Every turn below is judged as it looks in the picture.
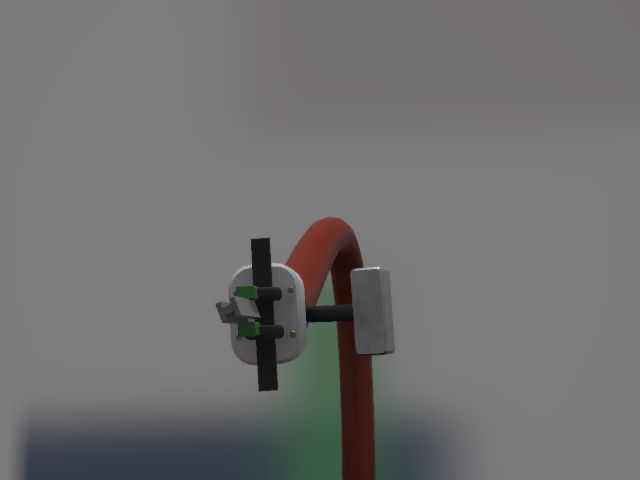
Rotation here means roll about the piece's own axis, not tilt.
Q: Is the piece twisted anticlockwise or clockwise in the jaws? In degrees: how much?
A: Anticlockwise, 18°
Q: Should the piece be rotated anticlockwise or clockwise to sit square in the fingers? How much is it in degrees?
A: Clockwise, 18°
